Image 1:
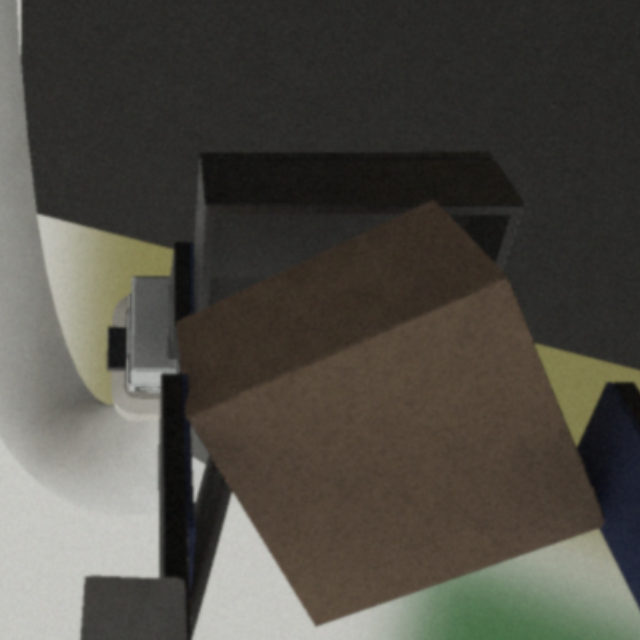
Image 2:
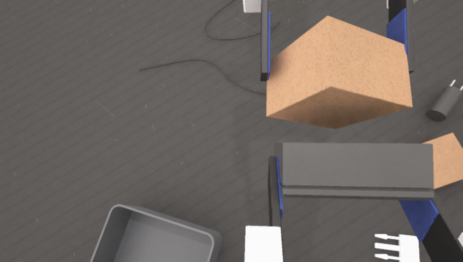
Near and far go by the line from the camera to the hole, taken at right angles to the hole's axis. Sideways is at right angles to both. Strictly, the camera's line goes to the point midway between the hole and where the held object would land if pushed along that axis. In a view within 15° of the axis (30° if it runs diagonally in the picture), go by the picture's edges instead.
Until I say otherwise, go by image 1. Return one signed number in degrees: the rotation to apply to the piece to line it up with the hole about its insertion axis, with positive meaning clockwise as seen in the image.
29
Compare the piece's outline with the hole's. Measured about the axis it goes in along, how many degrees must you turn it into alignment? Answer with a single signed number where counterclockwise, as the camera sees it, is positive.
-29 degrees
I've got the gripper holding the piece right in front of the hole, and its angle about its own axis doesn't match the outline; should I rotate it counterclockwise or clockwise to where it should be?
Rotate it 29° clockwise.
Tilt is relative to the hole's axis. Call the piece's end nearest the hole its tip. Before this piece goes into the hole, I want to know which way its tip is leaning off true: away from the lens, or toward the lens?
Away from the lens
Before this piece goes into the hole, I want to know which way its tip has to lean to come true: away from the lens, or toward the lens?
Toward the lens
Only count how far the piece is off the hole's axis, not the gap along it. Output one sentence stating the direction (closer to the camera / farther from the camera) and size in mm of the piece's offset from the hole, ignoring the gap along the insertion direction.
The piece is 2.9 mm closer to the camera.
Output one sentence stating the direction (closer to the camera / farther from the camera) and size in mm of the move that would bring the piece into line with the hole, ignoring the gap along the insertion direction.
Move it 2.9 mm farther from the camera.
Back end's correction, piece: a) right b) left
b
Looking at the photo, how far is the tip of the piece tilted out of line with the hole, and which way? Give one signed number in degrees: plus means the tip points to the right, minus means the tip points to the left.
-5°
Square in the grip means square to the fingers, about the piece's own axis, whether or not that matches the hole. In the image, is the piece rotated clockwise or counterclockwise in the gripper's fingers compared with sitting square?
counterclockwise
